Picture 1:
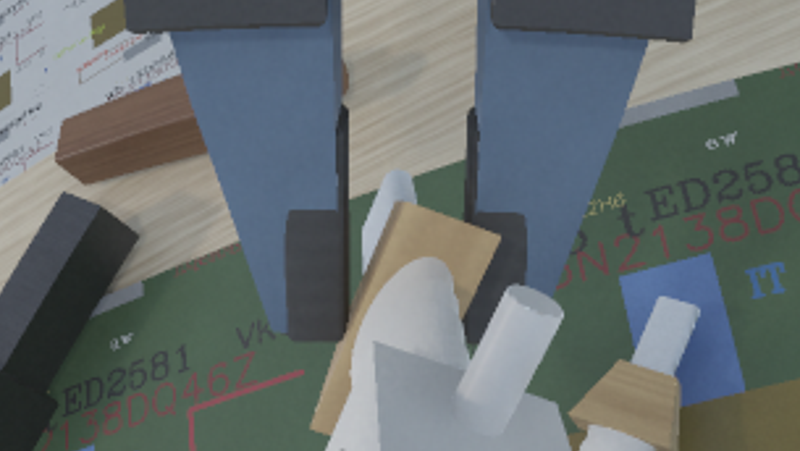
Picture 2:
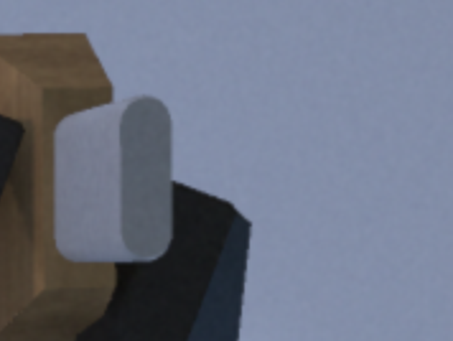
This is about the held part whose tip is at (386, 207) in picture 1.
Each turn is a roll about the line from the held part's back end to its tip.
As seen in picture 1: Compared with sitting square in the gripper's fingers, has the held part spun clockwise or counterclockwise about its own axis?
clockwise

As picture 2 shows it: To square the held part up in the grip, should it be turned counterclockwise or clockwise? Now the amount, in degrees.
21 degrees clockwise

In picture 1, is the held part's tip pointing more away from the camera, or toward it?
away
